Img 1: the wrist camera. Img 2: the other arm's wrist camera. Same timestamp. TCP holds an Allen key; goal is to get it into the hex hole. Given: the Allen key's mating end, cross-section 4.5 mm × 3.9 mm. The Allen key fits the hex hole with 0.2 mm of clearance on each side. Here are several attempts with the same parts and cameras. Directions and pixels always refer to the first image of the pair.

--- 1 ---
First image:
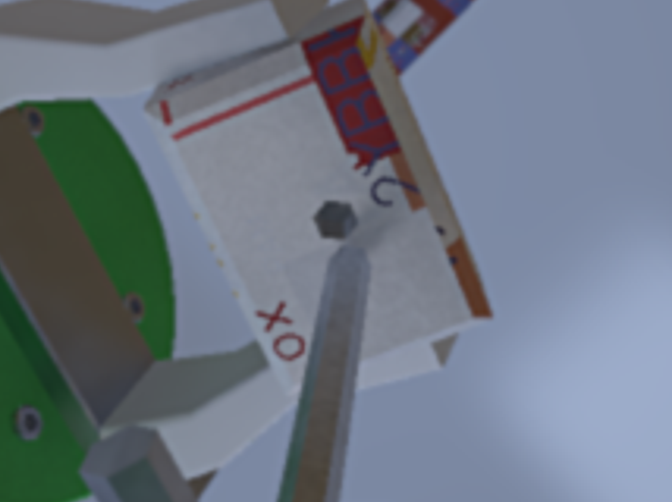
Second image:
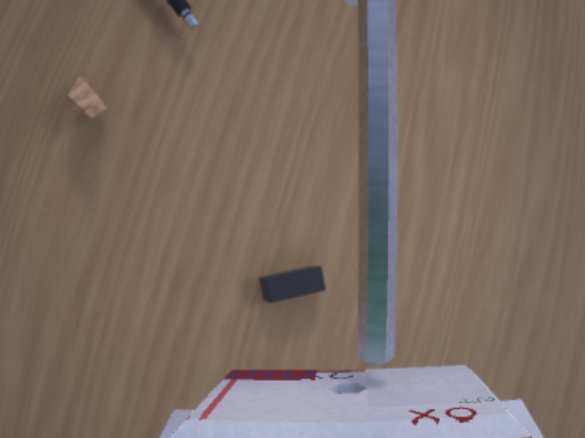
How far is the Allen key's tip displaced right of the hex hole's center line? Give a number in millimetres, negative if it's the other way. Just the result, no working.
+1.4
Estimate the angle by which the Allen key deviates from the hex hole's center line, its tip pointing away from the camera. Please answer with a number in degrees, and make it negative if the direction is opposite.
-3.9
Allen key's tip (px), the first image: (350, 261)
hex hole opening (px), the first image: (335, 220)
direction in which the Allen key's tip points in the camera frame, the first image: [0.13, -0.36, 0.92]

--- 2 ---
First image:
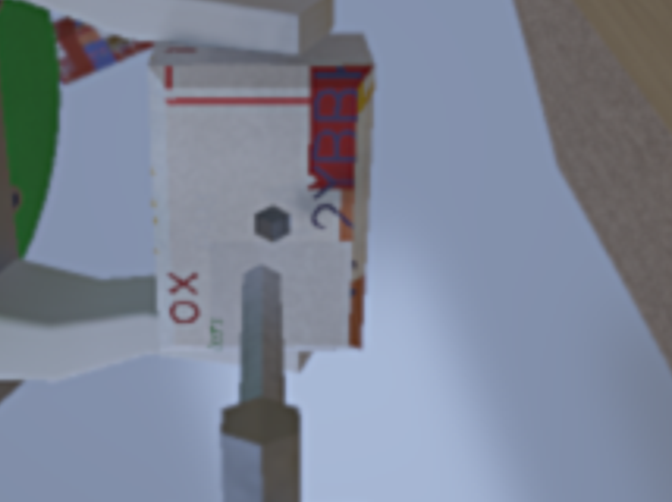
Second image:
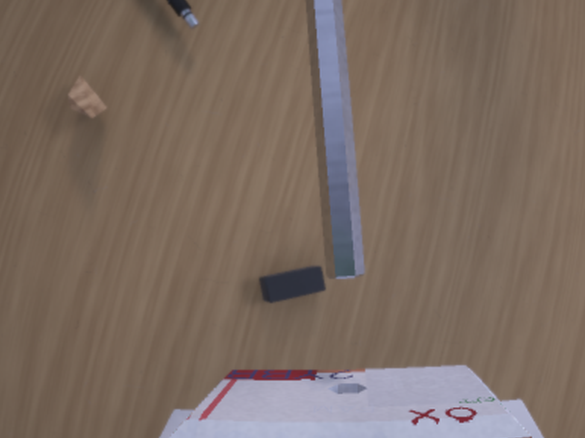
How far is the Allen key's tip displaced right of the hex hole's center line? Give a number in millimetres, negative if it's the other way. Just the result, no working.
-1.4
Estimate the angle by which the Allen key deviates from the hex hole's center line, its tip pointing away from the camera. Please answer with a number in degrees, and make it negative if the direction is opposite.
+3.1
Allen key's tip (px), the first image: (261, 282)
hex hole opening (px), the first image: (272, 224)
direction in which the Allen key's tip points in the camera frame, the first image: [-0.02, -0.32, 0.95]

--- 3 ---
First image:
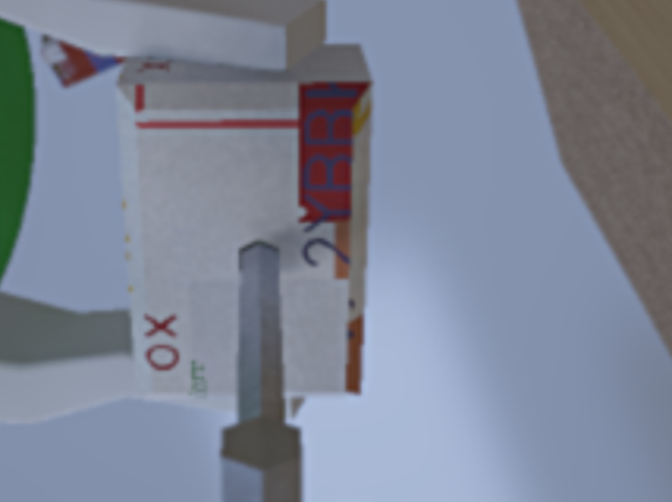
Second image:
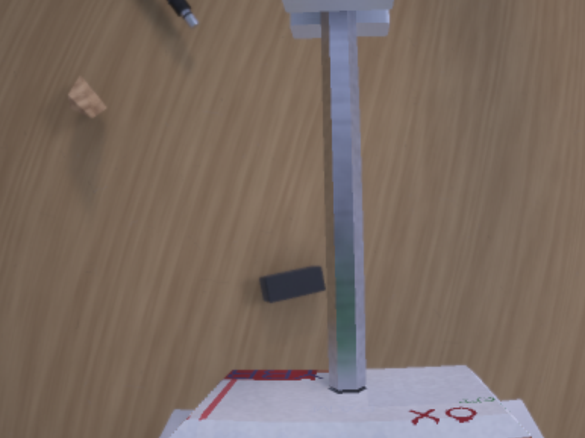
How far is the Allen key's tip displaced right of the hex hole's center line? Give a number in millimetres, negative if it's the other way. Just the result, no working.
0.0
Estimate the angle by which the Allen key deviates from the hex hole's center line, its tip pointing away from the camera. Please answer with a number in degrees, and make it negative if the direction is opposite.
0.0
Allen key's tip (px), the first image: (259, 261)
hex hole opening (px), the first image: (259, 260)
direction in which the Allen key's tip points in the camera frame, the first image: [-0.02, -0.37, 0.93]

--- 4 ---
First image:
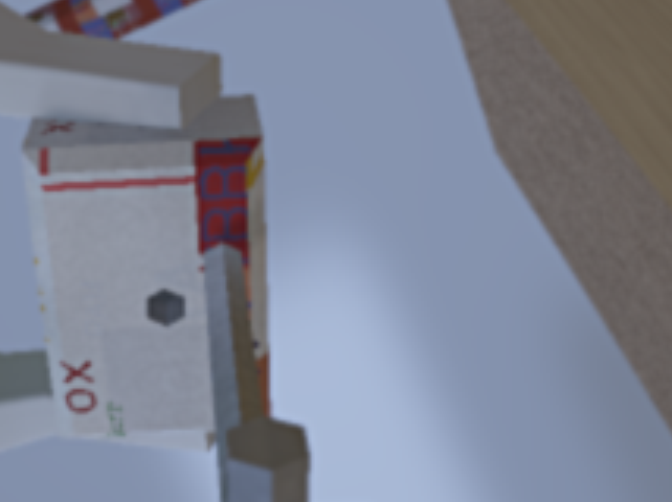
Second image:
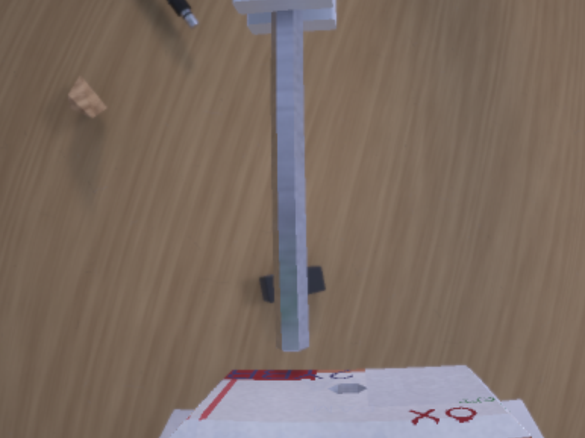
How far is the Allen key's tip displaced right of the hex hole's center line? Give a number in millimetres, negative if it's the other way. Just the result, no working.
+6.3
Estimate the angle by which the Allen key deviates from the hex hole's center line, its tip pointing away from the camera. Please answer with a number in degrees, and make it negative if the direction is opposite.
0.0
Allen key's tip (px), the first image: (222, 261)
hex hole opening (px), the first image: (165, 307)
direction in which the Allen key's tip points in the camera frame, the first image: [-0.10, -0.37, 0.93]
